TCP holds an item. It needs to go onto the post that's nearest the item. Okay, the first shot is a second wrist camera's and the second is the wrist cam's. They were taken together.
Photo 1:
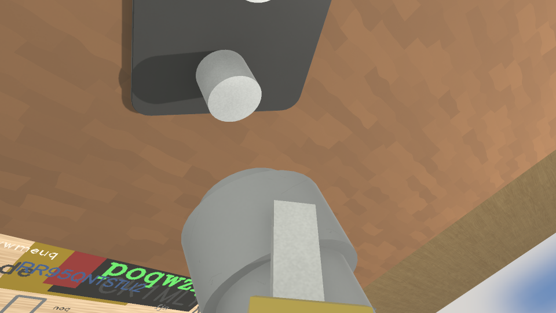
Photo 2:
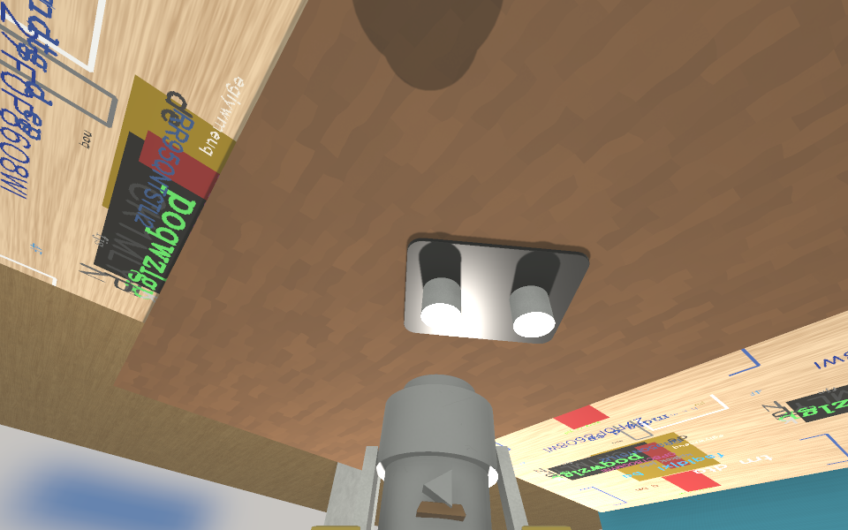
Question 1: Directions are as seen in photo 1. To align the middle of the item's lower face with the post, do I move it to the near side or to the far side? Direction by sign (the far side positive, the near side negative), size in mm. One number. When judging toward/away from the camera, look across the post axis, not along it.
6.3
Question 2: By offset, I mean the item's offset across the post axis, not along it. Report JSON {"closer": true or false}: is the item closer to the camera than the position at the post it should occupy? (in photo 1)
{"closer": true}
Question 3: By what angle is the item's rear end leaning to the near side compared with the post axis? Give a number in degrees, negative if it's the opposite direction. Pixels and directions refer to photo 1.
0
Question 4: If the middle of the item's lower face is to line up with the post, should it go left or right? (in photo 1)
right
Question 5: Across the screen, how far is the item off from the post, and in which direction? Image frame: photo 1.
13.2 mm to the left
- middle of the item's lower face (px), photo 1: [245, 202]
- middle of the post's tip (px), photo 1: [235, 99]
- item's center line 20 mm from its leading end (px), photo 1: [266, 250]
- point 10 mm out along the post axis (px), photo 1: [242, 113]
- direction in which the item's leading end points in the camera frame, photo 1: [-0.37, -0.67, 0.64]
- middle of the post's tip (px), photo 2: [441, 316]
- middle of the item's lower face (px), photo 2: [439, 393]
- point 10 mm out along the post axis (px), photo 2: [440, 330]
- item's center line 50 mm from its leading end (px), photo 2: [434, 523]
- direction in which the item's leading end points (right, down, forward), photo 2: [0.06, -0.67, 0.74]
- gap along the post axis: 57.1 mm
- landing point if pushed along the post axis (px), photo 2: [442, 300]
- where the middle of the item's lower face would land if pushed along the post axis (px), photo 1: [202, 102]
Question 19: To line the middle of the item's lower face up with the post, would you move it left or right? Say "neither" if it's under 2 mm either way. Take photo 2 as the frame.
neither
